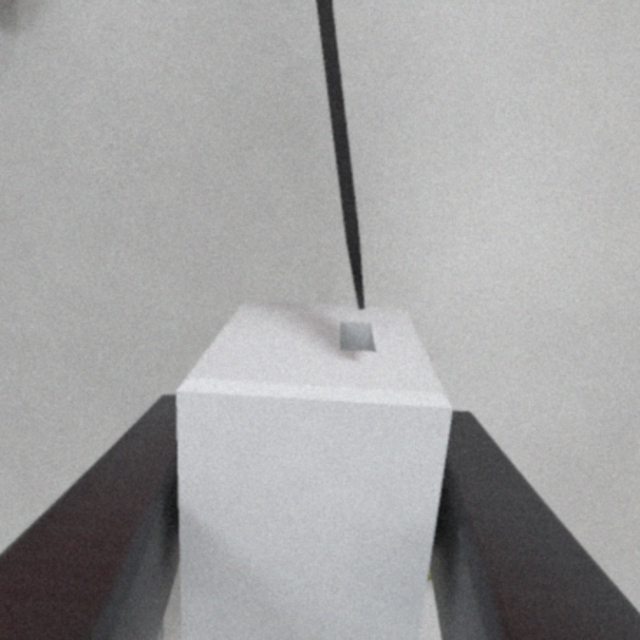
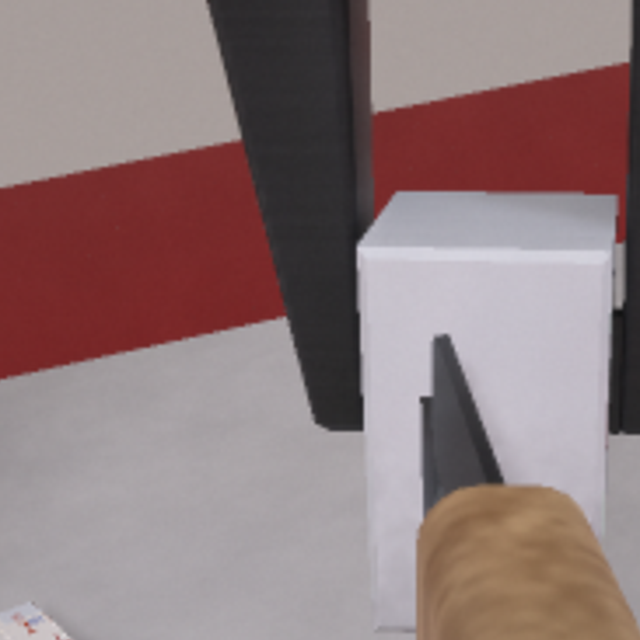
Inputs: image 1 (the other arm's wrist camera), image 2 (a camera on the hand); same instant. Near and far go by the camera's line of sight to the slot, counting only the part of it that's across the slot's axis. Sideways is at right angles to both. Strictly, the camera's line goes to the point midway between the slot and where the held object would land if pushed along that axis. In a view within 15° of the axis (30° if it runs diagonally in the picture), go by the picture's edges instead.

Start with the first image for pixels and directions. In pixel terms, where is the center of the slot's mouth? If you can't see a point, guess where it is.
(356, 335)
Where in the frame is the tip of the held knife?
(361, 302)
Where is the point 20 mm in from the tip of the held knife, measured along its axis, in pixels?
(339, 124)
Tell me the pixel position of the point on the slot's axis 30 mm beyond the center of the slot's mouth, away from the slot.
(376, 104)
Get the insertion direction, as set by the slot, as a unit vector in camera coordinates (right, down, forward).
[-0.03, 0.93, 0.37]
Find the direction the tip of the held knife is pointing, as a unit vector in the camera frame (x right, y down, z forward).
[0.17, 0.92, 0.34]
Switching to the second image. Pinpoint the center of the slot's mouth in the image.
(440, 467)
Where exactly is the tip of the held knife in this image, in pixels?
(435, 379)
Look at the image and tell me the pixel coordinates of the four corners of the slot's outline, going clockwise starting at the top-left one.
(420, 396), (459, 397), (460, 534), (423, 533)
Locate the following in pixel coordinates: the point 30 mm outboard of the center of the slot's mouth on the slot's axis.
(410, 558)
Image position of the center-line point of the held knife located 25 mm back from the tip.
(457, 448)
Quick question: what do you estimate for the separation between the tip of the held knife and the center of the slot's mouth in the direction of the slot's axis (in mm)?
7
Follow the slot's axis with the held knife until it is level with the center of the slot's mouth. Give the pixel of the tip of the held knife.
(442, 362)
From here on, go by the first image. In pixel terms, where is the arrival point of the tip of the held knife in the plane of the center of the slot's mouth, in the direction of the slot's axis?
(356, 359)
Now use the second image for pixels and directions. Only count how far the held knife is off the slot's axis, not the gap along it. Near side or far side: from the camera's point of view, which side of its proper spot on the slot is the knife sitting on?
Near side
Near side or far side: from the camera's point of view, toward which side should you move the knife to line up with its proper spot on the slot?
Far side
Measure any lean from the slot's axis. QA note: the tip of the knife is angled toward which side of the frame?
Left
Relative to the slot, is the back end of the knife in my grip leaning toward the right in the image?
Yes
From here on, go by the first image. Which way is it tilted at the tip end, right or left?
right
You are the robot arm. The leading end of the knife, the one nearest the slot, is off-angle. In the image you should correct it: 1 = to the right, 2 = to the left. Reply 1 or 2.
2
